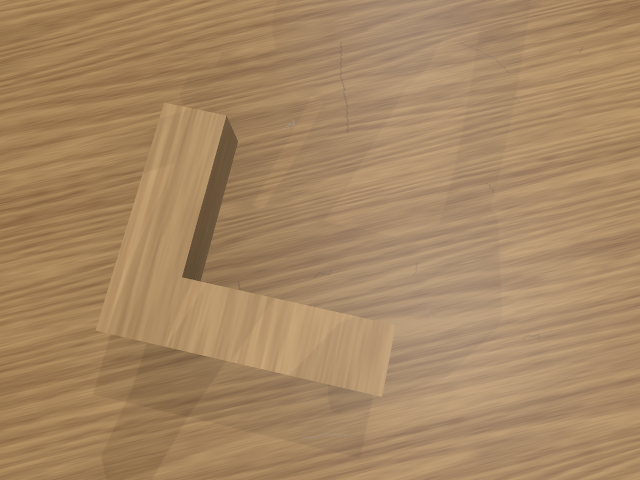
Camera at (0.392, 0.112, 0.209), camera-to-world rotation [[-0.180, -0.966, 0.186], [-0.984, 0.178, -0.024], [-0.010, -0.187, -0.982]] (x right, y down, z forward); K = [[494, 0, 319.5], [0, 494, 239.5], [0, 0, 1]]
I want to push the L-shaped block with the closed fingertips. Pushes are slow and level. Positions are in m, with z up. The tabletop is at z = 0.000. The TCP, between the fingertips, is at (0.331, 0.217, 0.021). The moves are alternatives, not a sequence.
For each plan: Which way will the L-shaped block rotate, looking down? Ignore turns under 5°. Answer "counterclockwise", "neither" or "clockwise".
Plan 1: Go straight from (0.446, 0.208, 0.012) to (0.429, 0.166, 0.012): neither
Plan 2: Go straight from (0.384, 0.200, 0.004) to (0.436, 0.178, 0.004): clockwise
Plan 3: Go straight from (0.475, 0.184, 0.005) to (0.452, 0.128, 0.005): clockwise
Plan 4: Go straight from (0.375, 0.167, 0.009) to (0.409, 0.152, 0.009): neither
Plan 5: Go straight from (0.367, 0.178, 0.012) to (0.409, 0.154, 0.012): neither
